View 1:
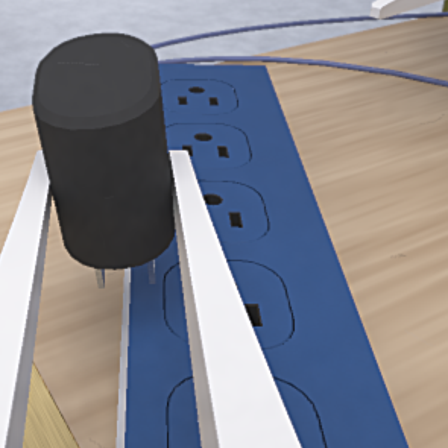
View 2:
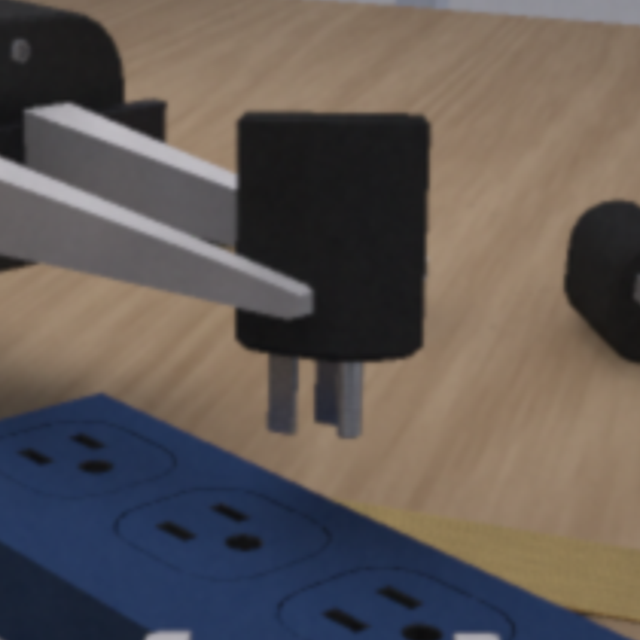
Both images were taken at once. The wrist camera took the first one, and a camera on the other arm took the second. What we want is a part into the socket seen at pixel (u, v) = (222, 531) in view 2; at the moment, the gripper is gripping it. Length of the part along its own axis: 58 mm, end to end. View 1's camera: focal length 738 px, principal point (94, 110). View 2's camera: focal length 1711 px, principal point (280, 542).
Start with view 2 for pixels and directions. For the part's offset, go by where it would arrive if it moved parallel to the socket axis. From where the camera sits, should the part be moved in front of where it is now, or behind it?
in front
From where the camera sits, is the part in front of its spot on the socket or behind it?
behind
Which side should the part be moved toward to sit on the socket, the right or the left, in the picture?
left
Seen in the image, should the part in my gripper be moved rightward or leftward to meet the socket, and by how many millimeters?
Leftward, 18 mm
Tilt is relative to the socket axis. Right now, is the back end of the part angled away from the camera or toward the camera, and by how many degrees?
Away from the camera, 12 degrees
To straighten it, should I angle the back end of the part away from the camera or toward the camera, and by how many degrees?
Toward the camera, 12 degrees
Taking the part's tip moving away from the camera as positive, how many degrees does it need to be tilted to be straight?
12°
